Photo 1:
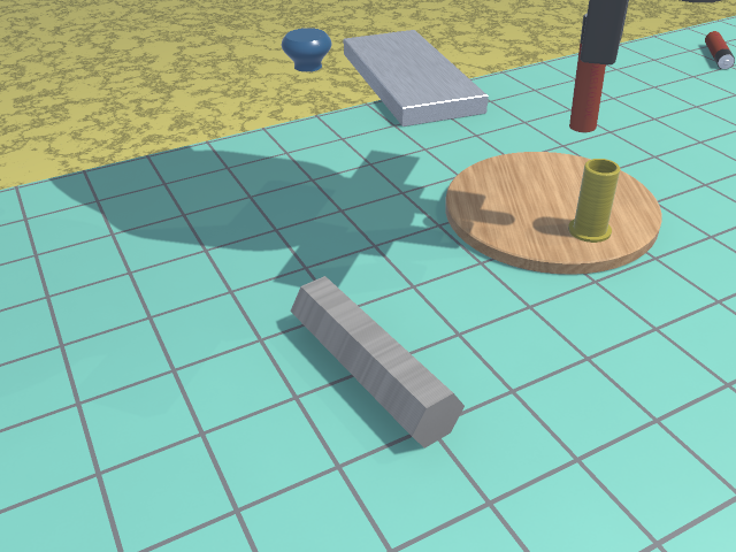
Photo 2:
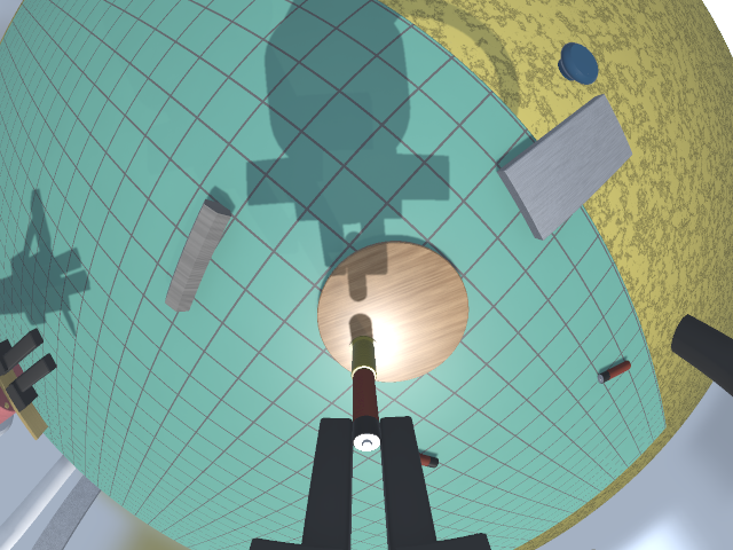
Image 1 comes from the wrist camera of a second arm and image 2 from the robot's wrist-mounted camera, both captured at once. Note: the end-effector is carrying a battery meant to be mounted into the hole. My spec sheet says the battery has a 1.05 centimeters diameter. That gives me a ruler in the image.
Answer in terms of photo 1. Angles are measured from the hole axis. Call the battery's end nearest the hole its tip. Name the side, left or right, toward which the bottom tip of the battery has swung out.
right
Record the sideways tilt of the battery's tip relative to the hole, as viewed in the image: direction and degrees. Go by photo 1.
Right, 2°
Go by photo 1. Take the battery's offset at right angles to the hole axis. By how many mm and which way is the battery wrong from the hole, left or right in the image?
10 mm left
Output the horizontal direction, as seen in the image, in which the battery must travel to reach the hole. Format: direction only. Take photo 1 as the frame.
right
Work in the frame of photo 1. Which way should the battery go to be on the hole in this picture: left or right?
right
